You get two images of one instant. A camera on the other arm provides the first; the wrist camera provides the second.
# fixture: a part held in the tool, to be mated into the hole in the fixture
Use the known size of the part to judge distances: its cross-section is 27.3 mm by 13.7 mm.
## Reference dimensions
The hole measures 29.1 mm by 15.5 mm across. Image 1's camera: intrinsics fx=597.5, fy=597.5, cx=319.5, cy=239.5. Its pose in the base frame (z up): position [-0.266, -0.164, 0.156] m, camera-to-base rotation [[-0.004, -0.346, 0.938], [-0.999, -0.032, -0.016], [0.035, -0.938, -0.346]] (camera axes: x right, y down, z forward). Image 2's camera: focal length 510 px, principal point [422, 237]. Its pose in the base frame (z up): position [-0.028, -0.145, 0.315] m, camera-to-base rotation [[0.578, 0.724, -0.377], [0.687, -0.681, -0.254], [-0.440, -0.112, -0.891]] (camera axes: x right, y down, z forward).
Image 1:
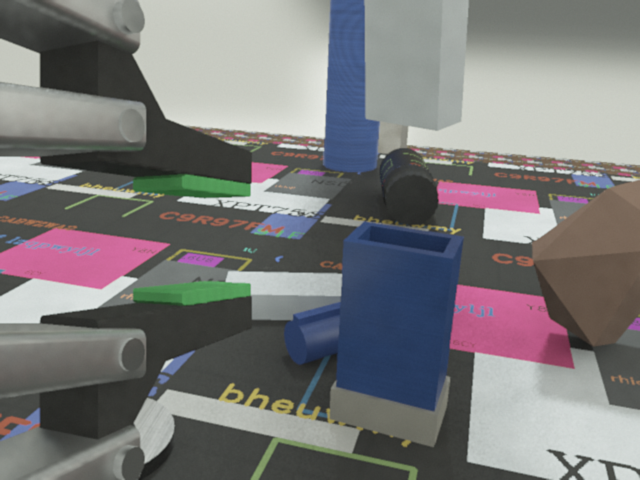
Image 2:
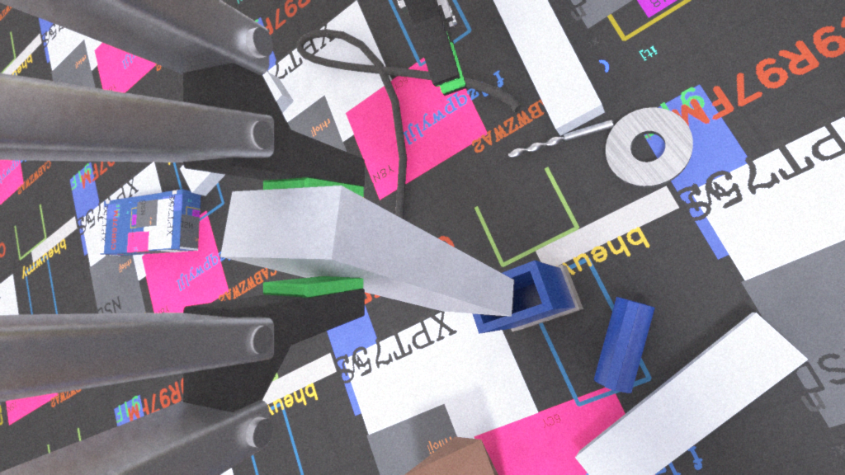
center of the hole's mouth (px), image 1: [404, 238]
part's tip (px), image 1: [412, 120]
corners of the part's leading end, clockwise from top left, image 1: [365, 118], [391, 110], [461, 121], [437, 131]
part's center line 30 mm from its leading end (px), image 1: [415, 20]
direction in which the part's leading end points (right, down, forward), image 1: [0.04, 0.91, 0.42]
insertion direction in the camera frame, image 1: [-0.04, 0.94, 0.35]
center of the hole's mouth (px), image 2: [506, 297]
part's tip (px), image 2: [478, 296]
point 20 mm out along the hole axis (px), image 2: [492, 297]
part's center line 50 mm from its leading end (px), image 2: [422, 275]
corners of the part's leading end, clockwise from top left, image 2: [447, 277], [513, 279], [511, 316], [444, 311]
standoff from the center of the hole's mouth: 40 mm
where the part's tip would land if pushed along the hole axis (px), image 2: [508, 297]
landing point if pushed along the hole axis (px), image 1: [402, 238]
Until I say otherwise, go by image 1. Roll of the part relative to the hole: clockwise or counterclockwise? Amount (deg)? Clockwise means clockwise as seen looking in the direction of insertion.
clockwise, 22 degrees
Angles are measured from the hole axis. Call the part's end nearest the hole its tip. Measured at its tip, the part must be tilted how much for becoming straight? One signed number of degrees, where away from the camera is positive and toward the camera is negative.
-5°
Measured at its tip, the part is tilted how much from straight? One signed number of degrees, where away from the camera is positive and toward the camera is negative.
+5°
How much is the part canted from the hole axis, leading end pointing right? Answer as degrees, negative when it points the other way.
4
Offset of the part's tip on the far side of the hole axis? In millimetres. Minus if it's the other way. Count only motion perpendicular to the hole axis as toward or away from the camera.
0
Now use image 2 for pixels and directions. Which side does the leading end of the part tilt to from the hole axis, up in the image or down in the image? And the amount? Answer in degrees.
down, 6 degrees
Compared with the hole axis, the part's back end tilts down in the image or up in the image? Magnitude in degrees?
up, 6 degrees
